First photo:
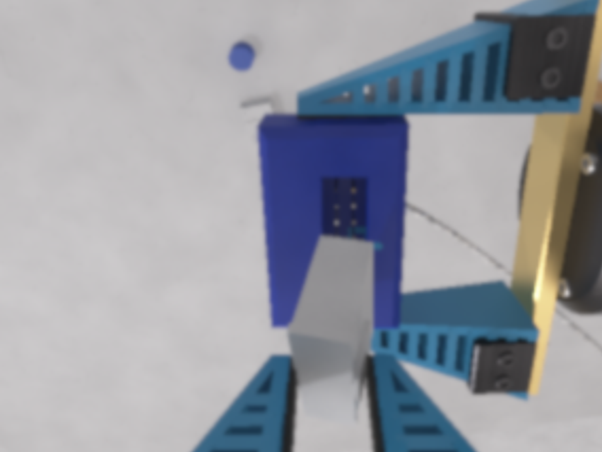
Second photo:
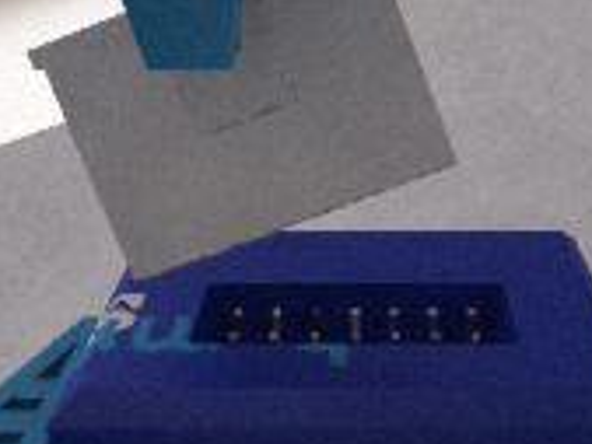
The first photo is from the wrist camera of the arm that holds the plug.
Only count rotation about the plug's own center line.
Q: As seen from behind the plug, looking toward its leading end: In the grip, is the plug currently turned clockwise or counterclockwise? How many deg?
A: Counterclockwise, 3°
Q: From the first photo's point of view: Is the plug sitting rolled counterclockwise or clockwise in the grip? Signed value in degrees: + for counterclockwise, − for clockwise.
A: 3
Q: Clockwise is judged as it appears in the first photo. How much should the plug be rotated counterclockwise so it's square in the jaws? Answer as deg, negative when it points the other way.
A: -3
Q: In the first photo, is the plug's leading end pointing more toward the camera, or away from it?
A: Away
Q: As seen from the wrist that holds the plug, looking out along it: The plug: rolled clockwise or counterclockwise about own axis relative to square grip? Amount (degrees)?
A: Counterclockwise, 3°
